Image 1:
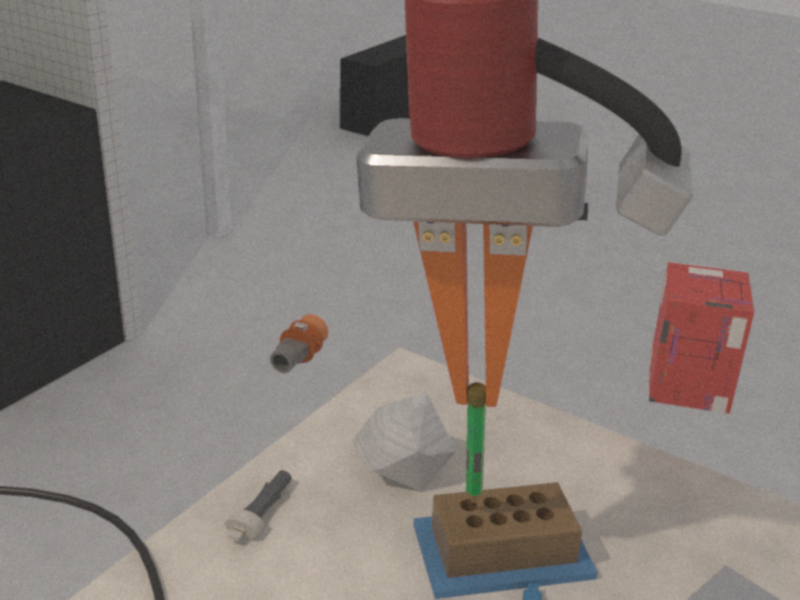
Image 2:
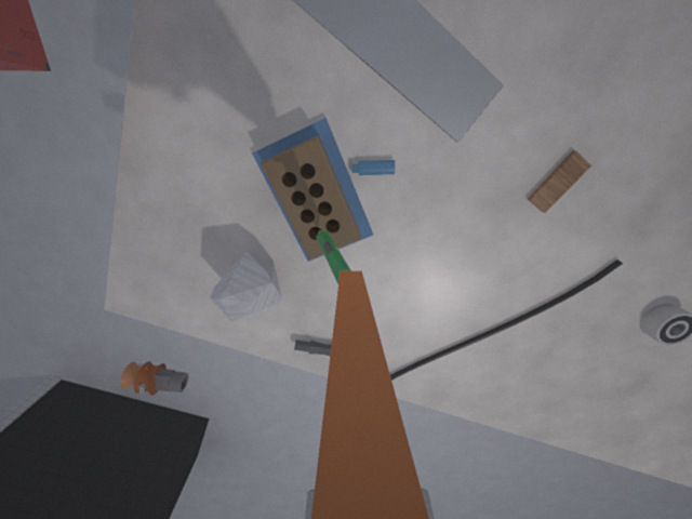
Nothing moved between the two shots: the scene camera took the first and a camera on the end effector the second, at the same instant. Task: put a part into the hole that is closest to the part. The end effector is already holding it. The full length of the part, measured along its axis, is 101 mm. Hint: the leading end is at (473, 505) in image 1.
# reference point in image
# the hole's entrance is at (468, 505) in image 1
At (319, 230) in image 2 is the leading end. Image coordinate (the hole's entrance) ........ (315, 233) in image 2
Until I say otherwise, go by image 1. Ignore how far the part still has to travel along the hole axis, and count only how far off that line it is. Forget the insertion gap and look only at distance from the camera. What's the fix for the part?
Move it away from the camera.

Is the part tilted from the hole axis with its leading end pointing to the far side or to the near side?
far side

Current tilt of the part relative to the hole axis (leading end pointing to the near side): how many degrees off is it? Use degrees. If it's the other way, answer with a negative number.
-13

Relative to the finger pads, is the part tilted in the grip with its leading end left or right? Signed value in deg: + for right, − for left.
-4

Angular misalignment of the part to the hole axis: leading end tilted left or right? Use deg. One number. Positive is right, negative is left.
+2

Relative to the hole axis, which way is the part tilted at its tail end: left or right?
left
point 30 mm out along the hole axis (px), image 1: (472, 465)
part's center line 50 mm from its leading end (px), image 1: (475, 450)
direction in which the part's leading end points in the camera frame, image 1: [0.03, 0.74, 0.68]
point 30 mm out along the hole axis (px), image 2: (311, 247)
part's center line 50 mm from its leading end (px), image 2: (333, 256)
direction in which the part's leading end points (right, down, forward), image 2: [-0.23, -0.39, 0.89]
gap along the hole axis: 3.8 mm
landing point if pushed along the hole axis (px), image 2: (320, 229)
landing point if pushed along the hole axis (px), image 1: (473, 510)
